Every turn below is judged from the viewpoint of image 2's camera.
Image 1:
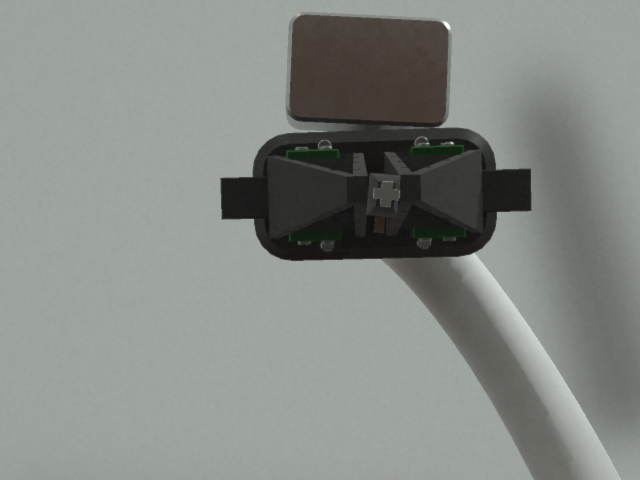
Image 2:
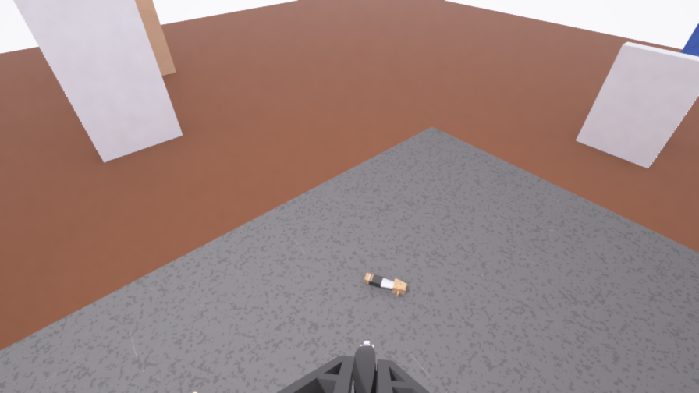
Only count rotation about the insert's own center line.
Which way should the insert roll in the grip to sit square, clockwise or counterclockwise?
Clockwise
